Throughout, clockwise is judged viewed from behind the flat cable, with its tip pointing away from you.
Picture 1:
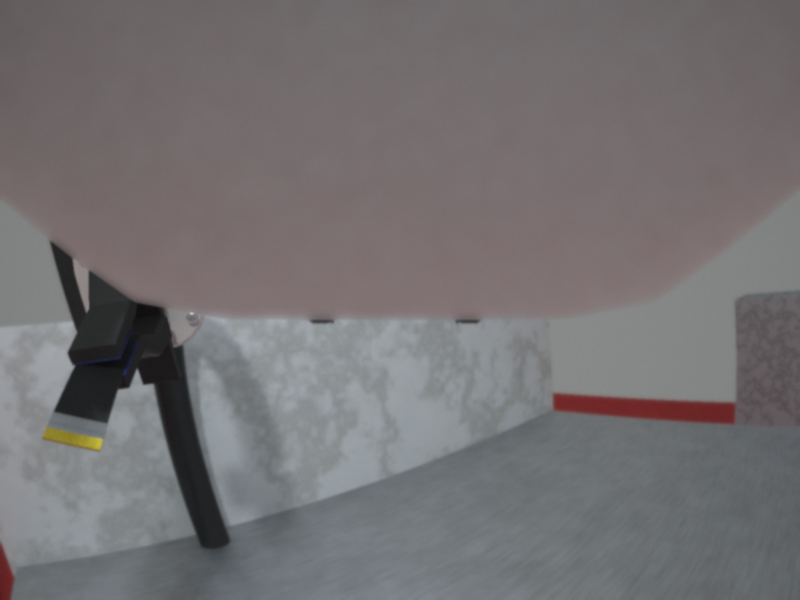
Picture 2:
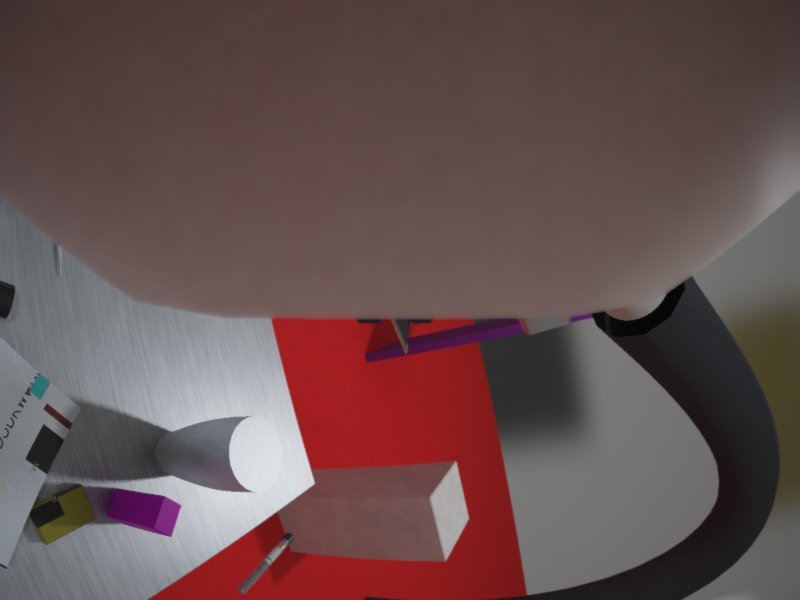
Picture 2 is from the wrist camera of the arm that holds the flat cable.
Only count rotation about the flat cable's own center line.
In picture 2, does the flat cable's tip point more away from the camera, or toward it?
away
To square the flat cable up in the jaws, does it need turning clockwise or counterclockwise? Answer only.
clockwise
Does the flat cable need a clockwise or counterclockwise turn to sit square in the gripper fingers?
clockwise
